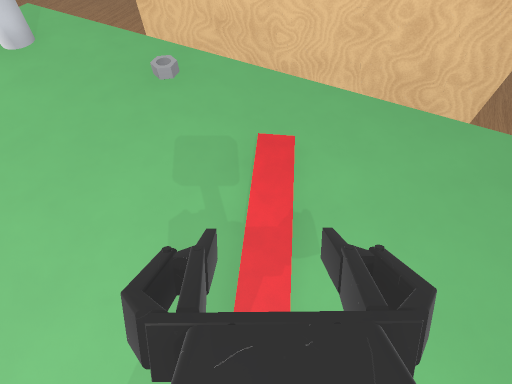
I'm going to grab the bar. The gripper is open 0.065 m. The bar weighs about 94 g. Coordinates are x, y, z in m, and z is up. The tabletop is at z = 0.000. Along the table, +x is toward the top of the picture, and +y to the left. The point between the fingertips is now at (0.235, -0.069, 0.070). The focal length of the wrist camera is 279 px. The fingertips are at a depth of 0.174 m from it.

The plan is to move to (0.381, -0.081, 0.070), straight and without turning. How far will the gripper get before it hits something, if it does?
All the way

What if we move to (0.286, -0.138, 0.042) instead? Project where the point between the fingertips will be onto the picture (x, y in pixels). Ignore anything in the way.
(352, 201)

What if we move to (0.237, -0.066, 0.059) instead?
(264, 247)
